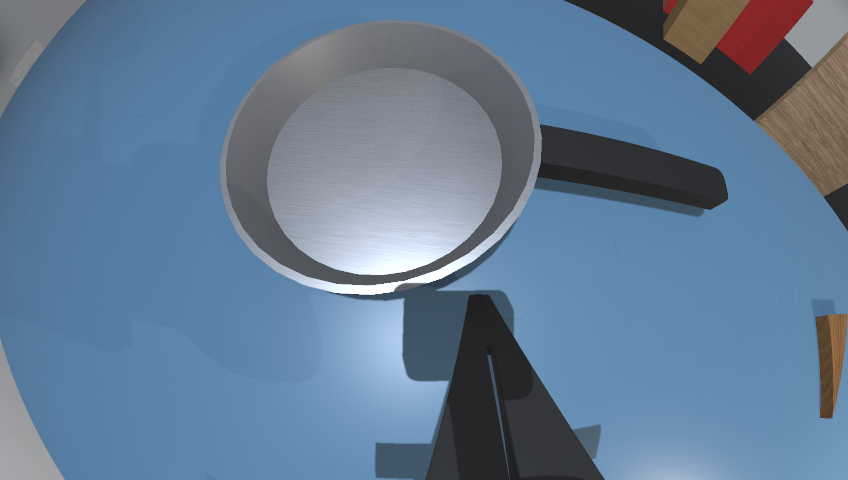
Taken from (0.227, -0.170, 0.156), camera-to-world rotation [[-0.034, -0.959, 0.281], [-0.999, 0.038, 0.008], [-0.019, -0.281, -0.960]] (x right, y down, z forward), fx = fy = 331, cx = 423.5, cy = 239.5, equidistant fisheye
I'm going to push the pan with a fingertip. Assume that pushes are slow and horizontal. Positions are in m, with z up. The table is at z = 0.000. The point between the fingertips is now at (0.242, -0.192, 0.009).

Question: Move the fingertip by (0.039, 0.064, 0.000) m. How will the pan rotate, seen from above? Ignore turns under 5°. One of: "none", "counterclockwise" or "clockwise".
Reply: clockwise

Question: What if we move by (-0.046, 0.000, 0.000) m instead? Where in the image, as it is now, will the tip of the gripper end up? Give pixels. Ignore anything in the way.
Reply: (482, 400)

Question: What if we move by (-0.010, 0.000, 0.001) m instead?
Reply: (480, 320)
